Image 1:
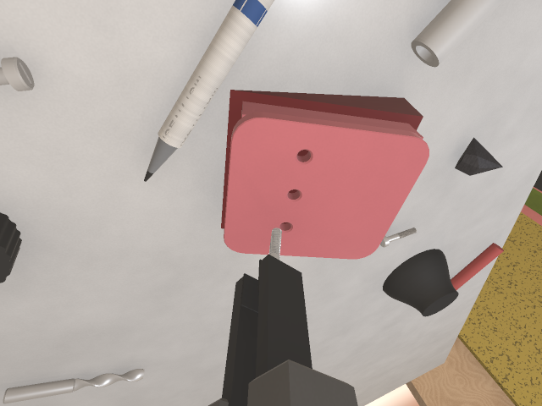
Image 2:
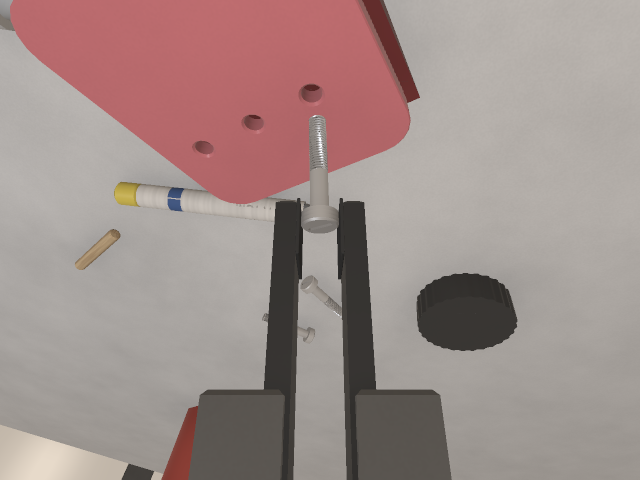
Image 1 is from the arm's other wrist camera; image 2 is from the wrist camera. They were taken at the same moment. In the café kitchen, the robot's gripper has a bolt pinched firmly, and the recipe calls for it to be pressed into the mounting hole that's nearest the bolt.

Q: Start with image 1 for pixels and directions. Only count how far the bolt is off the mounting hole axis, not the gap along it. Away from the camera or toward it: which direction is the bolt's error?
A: Toward the camera.
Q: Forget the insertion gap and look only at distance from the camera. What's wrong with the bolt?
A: Too close to the camera.
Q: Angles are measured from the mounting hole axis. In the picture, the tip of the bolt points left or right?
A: right
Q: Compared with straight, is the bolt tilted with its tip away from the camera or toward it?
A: It's tilted with its tip away from the camera.
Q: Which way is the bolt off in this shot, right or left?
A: It's off to the left.
